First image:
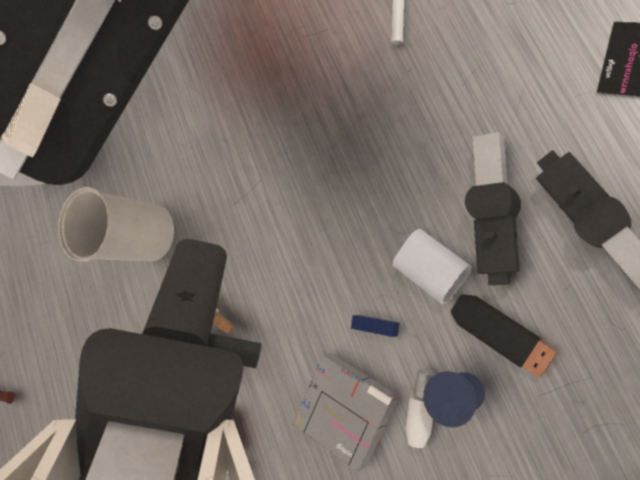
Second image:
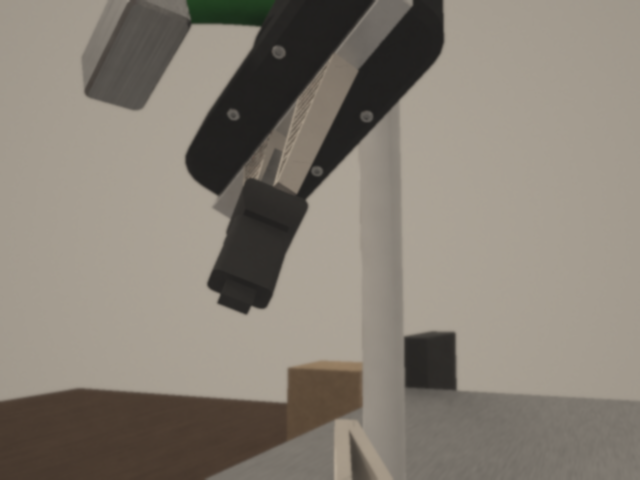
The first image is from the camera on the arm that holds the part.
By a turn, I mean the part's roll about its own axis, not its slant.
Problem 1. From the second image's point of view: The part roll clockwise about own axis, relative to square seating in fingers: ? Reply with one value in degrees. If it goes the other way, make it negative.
-14
